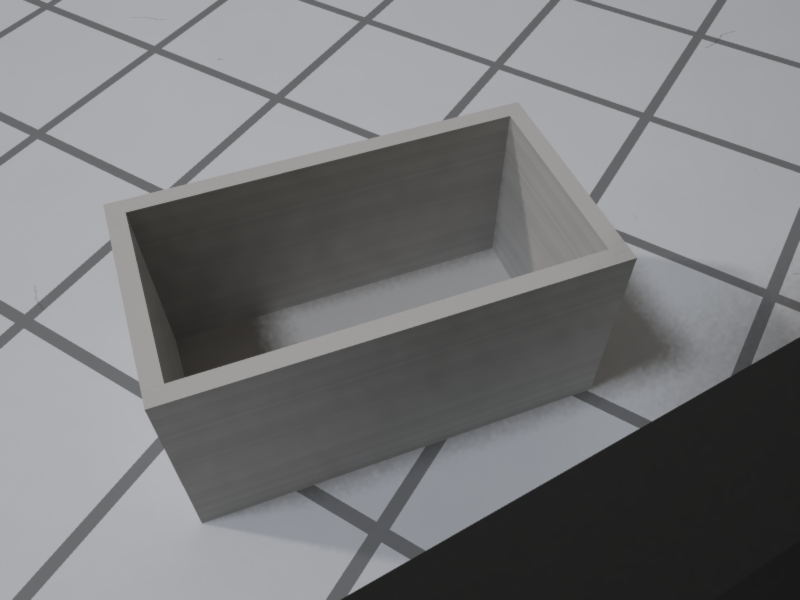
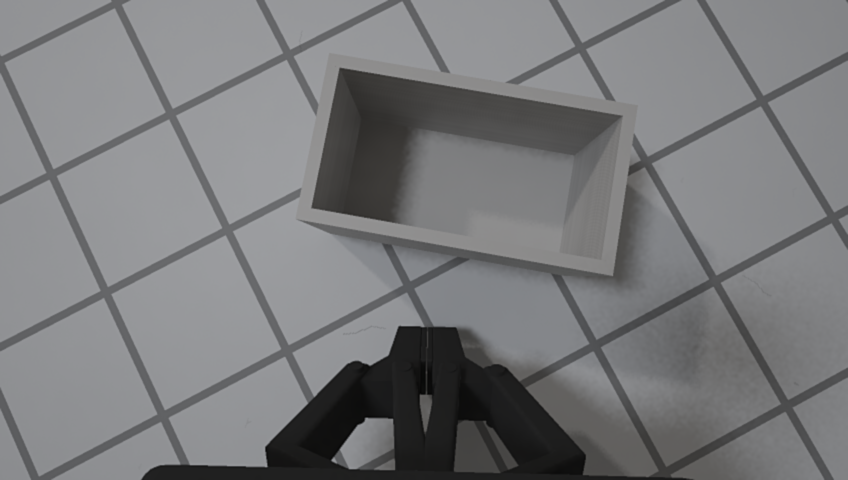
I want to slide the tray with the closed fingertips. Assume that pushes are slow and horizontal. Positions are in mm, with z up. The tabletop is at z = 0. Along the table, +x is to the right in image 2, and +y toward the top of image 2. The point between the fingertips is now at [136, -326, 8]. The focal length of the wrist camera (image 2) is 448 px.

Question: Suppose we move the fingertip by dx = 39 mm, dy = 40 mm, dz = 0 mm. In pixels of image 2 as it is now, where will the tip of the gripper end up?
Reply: [528, 237]

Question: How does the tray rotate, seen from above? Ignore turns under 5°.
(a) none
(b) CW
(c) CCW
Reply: c

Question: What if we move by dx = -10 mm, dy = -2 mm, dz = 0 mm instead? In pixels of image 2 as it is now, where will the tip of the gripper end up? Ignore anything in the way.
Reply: [399, 349]
